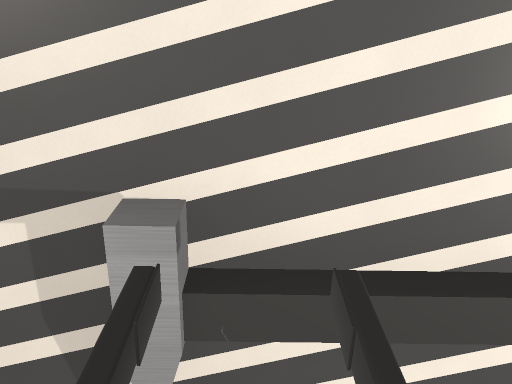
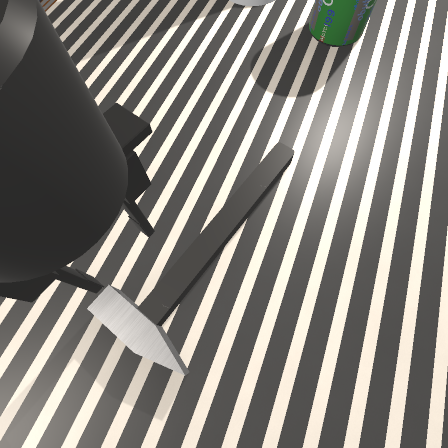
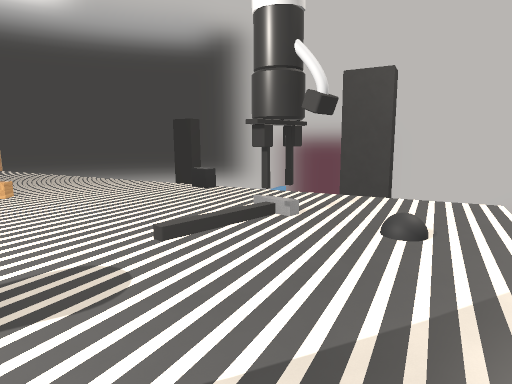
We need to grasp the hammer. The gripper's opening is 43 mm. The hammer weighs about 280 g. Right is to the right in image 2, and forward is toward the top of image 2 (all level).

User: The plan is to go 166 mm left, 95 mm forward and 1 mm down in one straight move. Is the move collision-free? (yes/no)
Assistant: yes
